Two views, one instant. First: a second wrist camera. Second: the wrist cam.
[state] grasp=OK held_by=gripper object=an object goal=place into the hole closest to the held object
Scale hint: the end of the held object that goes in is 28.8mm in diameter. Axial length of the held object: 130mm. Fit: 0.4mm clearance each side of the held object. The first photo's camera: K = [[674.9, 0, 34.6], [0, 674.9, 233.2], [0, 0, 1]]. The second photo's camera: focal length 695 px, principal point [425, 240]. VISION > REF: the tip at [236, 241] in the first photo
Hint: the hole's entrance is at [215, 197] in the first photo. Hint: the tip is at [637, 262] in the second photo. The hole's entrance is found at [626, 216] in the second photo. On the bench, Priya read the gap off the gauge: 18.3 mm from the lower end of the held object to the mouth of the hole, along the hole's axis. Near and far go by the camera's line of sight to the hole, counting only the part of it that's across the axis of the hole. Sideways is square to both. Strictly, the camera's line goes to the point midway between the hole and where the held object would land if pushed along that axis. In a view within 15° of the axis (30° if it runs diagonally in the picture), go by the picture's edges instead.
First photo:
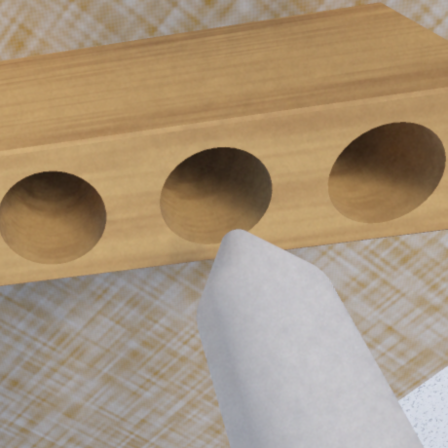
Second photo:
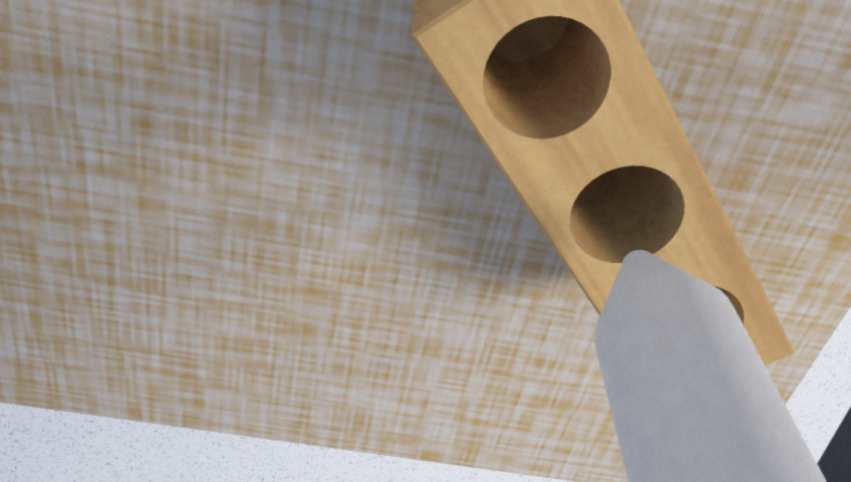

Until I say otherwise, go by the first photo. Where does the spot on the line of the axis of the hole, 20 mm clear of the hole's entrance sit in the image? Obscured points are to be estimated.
[234, 238]
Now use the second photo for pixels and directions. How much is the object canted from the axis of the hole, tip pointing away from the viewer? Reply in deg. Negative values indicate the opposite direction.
0.9
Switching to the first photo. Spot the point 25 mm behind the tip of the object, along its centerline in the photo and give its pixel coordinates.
[263, 308]
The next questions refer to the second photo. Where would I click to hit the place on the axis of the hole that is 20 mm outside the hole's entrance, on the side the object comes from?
[646, 259]
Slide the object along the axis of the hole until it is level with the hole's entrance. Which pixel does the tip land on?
[620, 222]
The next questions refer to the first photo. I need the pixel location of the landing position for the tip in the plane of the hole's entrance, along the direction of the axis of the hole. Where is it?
[219, 204]
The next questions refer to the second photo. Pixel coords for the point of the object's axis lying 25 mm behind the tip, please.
[663, 330]
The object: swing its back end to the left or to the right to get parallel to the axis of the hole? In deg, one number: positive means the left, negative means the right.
-1.6
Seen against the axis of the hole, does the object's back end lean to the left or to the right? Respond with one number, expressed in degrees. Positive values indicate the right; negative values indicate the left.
-1.6
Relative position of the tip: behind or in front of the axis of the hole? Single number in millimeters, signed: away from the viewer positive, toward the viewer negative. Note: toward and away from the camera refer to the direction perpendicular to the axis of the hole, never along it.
1.1
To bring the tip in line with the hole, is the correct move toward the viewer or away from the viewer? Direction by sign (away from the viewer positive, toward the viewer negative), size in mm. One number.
-1.1
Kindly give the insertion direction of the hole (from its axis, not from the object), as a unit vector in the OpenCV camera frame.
[0.01, -0.54, 0.84]
